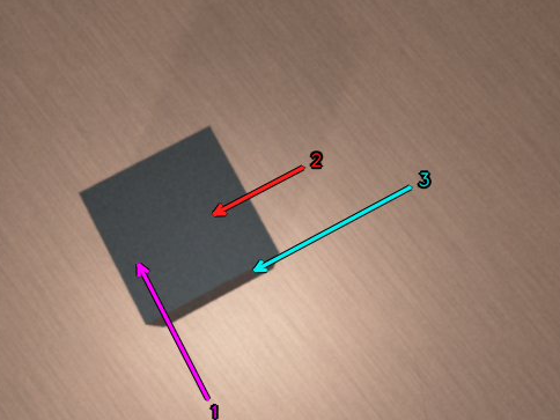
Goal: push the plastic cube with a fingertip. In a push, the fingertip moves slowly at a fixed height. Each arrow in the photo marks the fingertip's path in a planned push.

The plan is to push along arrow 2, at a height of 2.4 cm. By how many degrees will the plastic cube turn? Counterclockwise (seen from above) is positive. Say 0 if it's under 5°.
0
